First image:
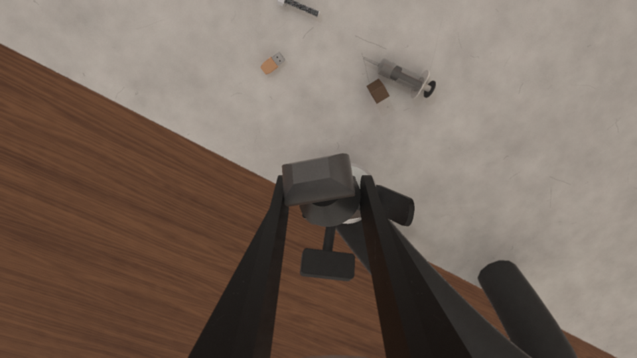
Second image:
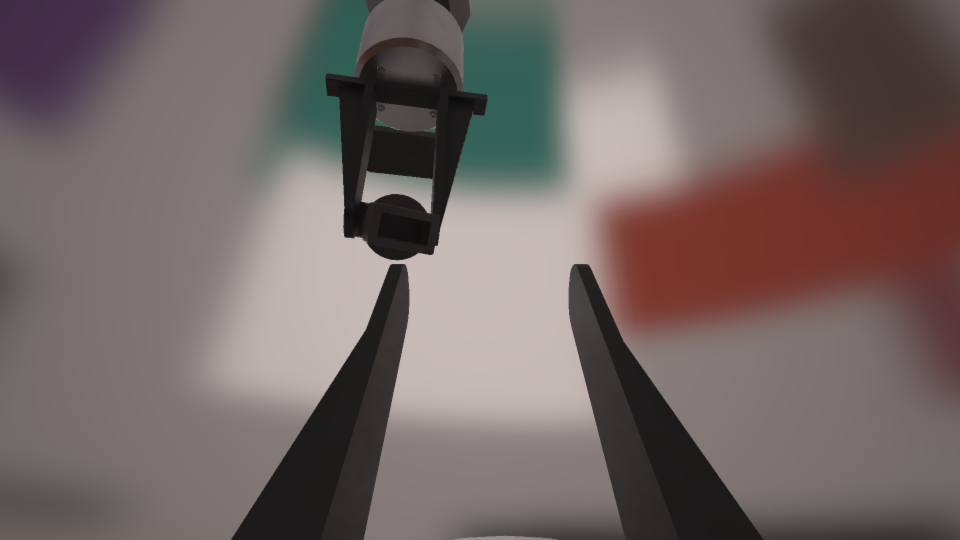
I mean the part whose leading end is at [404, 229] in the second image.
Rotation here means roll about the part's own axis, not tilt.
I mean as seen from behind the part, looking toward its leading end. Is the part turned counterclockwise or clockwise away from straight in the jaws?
counterclockwise
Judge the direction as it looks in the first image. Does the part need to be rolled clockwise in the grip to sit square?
yes
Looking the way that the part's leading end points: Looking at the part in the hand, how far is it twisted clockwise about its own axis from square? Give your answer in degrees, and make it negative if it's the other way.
-6
